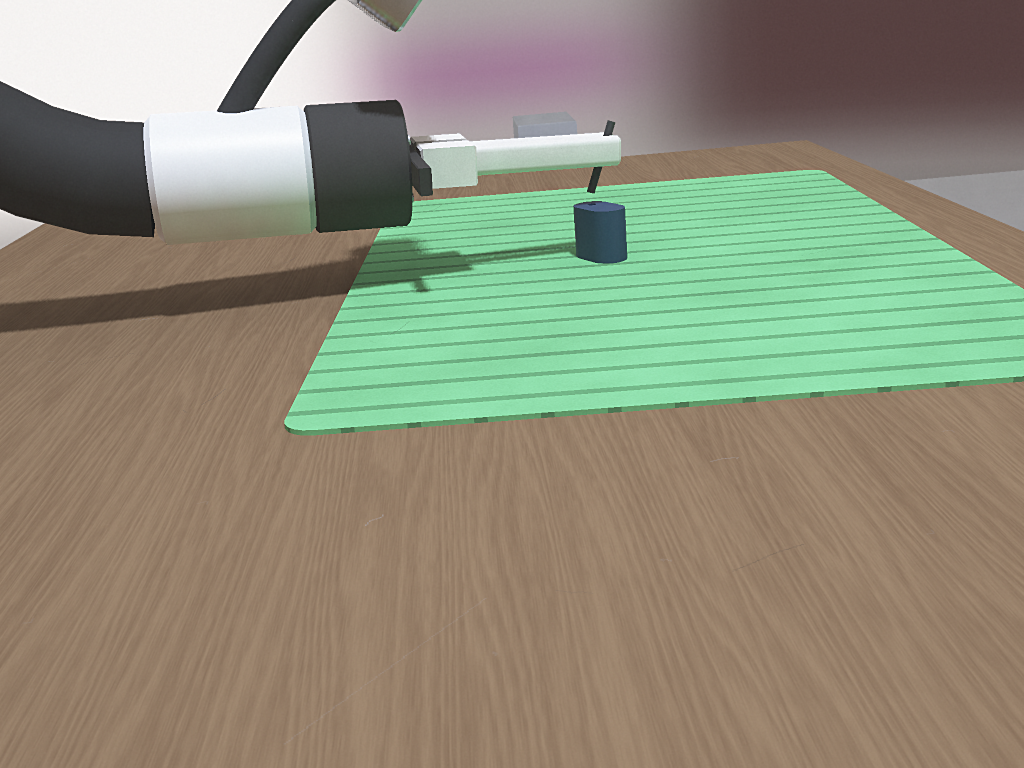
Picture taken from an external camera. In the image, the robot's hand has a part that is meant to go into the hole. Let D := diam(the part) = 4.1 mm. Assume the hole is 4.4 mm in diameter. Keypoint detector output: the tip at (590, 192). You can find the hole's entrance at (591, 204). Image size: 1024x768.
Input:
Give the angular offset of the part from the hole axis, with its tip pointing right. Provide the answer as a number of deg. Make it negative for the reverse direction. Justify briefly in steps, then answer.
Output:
Tip at (590, 192)
30 mm back along its center line: (607, 134)
If it were straight, that would be at (587, 132)
The difference has a component of 20.4 px right
At about 2.01 px/mm, that's 20.4 / 2.01 = 10.1 mm
Its rear end leans asin(10.1 / 30) = 20° that way, so its tip points left
Answer: -20
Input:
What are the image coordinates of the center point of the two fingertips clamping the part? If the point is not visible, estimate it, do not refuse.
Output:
(616, 148)
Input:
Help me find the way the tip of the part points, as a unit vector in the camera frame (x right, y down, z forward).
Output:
[-0.27, 0.93, 0.23]
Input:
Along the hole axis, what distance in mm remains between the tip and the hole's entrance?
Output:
5.6 mm
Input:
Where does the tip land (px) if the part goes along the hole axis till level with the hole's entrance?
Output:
(591, 203)
